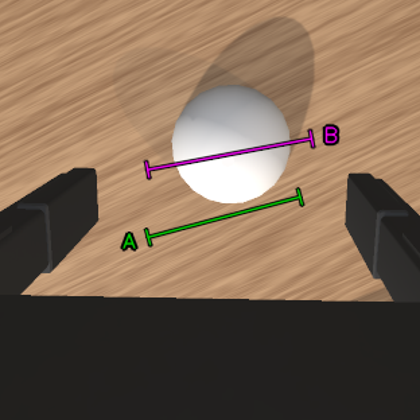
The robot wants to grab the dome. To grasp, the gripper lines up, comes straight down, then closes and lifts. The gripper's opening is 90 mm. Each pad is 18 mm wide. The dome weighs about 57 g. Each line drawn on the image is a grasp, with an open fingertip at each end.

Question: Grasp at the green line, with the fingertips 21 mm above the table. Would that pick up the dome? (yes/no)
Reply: no
